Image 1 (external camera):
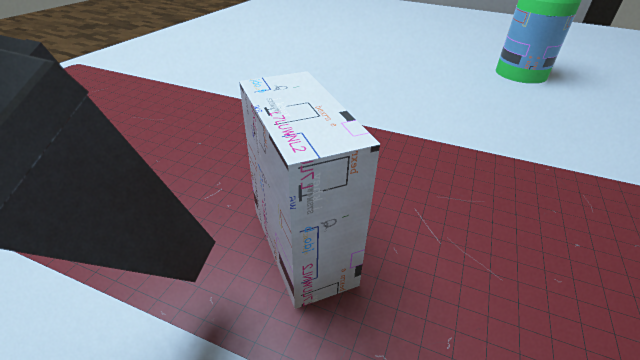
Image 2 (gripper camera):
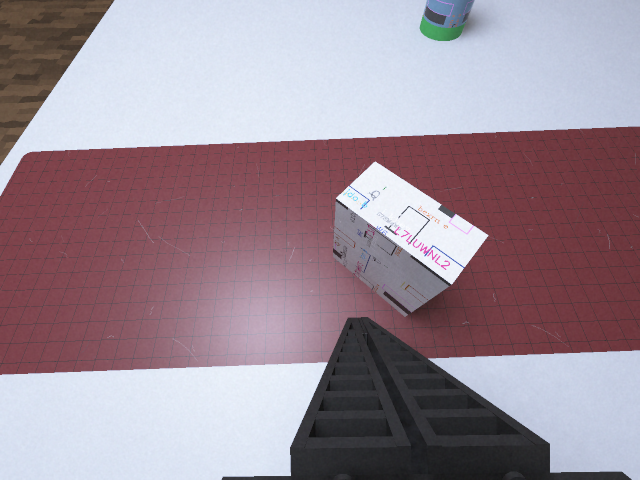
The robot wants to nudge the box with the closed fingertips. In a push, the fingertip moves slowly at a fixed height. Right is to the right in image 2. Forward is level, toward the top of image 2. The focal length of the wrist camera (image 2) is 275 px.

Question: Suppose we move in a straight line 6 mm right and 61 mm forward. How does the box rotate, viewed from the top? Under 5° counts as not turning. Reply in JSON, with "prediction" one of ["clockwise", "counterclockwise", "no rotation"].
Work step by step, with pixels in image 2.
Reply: The push goes from (358, 331) to (361, 240).
In image 2, it goes mostly up.
The center of mass is at (391, 248). Projected to the push's height, it's at (389, 253).
The push's line passes left of the center of mass.
Pushing up, left of the center of mass, turns it clockwise.
Answer: {"prediction": "clockwise"}
